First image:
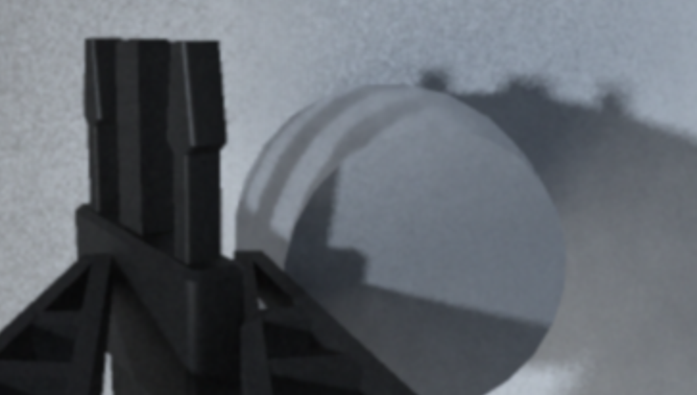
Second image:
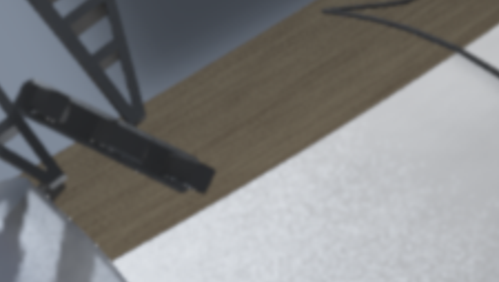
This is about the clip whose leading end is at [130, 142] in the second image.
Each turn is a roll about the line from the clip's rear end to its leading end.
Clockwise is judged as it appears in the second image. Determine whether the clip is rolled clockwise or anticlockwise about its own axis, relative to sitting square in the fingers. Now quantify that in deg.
anticlockwise, 28°
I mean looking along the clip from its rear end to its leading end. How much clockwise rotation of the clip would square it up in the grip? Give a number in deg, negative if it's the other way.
-28
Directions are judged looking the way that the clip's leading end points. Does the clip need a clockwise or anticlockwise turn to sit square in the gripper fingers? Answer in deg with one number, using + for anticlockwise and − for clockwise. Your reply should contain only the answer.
28
